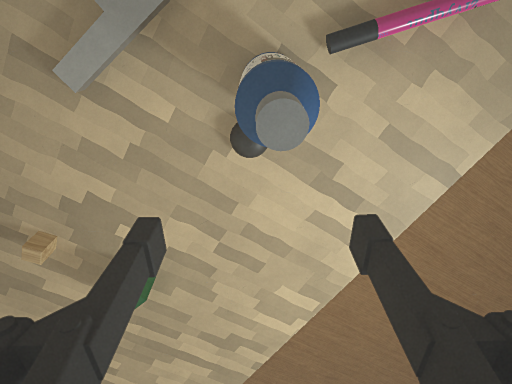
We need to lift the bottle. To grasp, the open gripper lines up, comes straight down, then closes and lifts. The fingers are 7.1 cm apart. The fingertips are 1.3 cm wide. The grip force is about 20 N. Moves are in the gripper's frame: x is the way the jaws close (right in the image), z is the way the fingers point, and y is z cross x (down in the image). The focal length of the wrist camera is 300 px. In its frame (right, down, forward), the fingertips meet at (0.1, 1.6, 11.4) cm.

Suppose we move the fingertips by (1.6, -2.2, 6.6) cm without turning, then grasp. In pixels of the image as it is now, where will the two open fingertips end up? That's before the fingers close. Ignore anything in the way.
(220, 127) and (352, 126)

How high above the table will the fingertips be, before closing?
13.7 cm

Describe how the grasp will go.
It's held firmly, and lifts cleanly.

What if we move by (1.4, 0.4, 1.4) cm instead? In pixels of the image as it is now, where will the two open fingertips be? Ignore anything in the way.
(207, 221) and (373, 219)

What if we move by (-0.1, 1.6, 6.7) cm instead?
(197, 189) and (314, 188)

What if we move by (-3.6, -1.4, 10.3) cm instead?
(147, 125) and (255, 123)

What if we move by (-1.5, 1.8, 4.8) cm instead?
(166, 208) and (295, 207)
